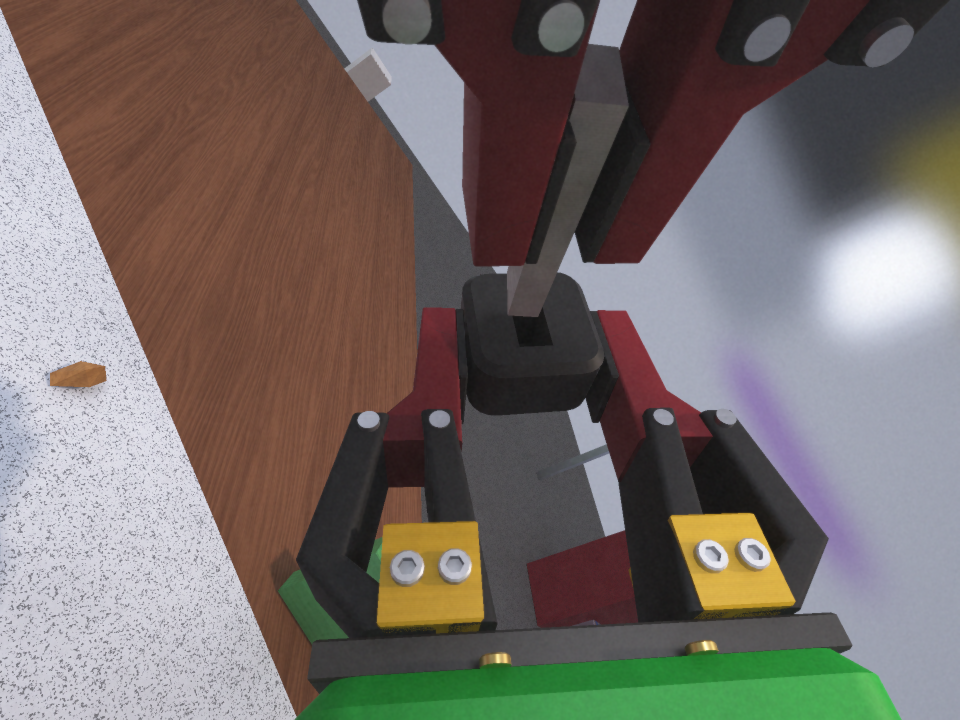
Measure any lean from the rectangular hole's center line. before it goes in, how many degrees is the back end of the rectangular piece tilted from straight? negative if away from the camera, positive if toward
+12°
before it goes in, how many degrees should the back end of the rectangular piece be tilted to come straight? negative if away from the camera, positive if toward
-12°
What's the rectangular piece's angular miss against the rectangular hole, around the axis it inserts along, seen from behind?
7 degrees clockwise
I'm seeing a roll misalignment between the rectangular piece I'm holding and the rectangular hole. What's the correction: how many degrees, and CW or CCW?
7° CCW
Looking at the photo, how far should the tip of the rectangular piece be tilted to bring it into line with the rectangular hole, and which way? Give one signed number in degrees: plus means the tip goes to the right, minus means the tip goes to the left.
4°
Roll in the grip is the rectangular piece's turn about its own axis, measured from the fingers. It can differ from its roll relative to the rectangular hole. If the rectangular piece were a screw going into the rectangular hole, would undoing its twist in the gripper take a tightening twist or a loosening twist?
It would take a loosening twist of 7 degrees.
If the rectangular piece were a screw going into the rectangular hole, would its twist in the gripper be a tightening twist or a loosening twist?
It would be a tightening twist of 7 degrees.
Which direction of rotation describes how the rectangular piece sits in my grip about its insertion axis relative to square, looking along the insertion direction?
Clockwise
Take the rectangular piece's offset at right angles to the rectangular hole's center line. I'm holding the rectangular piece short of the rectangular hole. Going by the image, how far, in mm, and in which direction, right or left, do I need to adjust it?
4.1 mm, right
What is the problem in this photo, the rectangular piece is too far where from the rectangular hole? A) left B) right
A
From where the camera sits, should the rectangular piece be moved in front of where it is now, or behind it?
behind
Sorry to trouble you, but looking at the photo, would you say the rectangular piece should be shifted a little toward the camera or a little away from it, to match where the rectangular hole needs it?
away
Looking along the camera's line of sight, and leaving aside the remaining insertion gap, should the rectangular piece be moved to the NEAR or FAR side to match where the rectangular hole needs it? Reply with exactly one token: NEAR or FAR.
FAR
